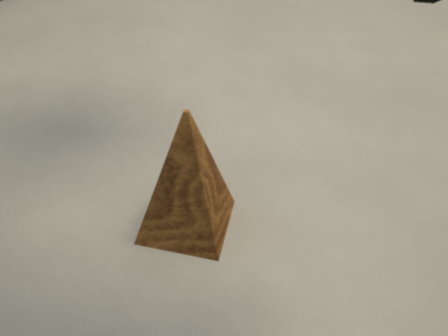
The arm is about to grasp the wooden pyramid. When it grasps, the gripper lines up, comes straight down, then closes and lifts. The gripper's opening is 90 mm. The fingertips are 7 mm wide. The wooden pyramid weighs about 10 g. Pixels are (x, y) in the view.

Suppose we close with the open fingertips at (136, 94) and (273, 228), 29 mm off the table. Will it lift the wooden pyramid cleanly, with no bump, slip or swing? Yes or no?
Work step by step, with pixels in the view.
Way in: clear.
The fingers overlap it by 19 mm from their tips.
They meet a corner or a slope.
That's too steep for friction to hold.
Answer: No
